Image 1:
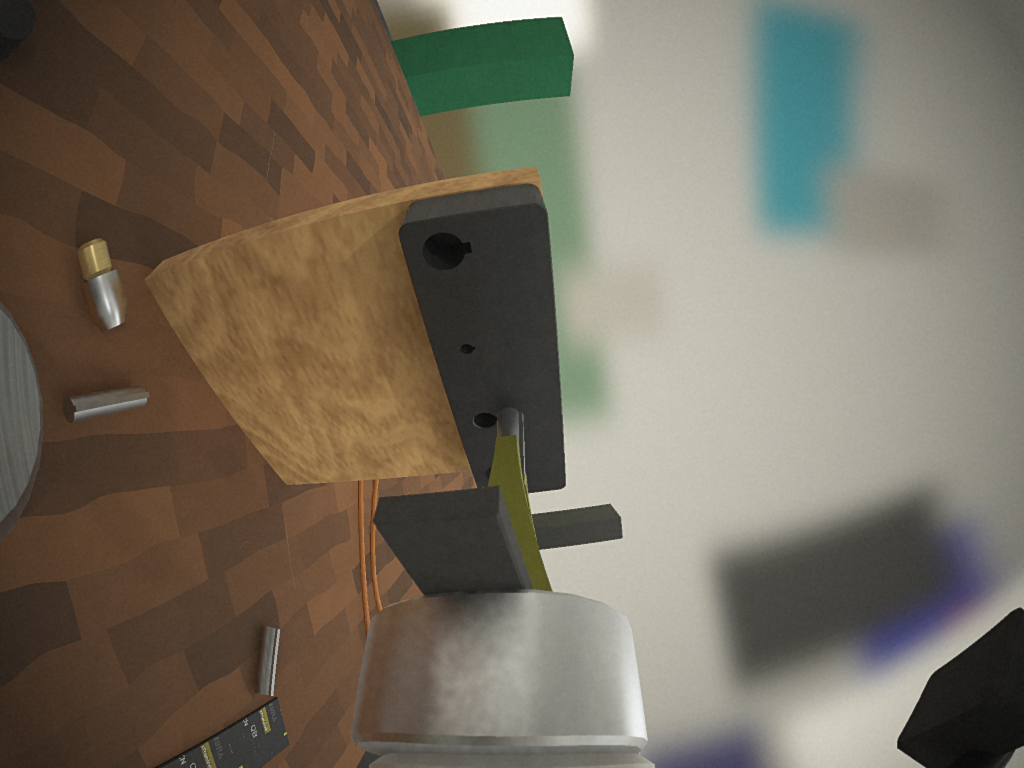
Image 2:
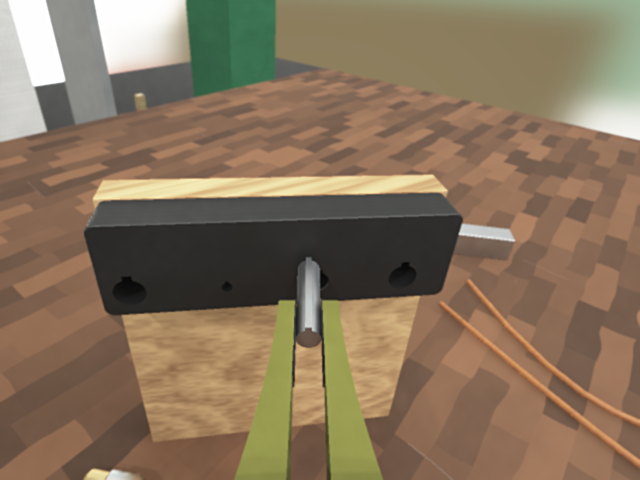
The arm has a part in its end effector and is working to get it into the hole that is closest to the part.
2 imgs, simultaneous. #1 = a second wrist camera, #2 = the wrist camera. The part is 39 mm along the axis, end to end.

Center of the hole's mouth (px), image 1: [484, 421]
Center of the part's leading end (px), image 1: [508, 415]
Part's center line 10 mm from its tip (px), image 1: [508, 432]
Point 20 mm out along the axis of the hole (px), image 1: [485, 458]
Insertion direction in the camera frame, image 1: [-0.06, -0.69, 0.72]
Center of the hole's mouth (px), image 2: [317, 282]
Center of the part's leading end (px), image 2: [308, 268]
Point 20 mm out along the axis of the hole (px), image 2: [326, 313]
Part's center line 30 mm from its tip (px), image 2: [308, 320]
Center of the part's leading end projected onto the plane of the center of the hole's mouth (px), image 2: [307, 263]
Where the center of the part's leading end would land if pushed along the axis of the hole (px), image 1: [508, 409]
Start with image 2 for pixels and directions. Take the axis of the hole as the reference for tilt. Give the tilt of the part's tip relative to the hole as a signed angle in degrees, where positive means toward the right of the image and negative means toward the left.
+9°
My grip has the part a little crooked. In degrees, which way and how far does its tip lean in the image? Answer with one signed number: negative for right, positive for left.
-9°
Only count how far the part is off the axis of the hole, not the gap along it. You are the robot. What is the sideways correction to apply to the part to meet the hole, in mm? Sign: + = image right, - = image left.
+2.4 mm
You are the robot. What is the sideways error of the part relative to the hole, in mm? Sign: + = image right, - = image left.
-2.4 mm
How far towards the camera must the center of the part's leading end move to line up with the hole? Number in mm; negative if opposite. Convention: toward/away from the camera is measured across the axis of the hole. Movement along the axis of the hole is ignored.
-11.7
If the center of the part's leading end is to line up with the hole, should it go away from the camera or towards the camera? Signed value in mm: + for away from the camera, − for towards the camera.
11.7
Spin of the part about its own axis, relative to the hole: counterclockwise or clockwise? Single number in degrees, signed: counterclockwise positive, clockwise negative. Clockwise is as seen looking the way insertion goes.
3
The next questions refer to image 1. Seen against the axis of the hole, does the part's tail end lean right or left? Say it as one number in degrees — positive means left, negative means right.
3
